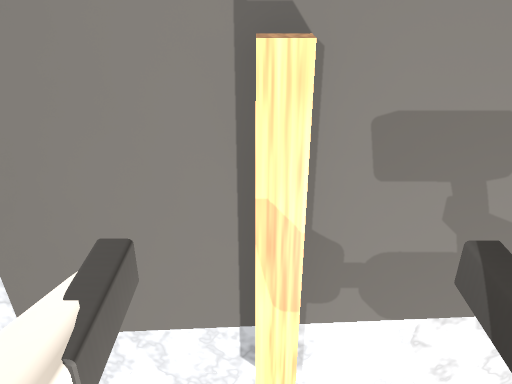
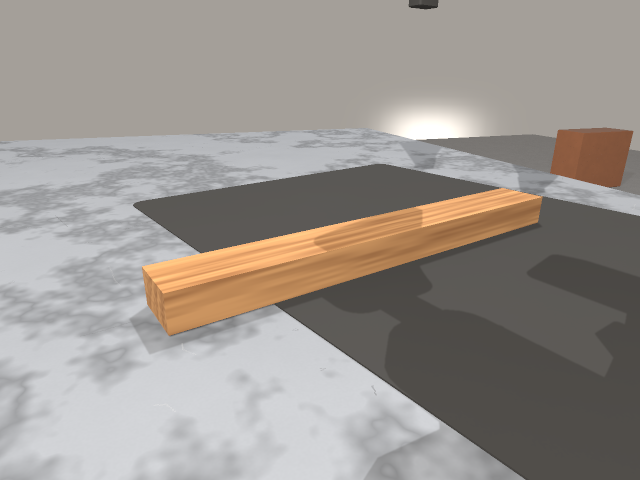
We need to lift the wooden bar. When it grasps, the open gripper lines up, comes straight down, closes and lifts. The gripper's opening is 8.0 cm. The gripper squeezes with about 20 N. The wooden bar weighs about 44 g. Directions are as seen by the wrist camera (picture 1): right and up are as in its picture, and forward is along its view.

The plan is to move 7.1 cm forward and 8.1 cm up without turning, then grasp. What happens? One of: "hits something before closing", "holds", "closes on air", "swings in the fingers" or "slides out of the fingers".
holds

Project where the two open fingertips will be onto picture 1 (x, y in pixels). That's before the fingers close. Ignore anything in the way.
(184, 38) and (377, 38)

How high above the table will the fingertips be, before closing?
1.0 cm

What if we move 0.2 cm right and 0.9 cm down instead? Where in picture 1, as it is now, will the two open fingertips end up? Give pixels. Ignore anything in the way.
(142, 296) and (464, 297)

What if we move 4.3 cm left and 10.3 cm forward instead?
(107, 227) and (270, 227)
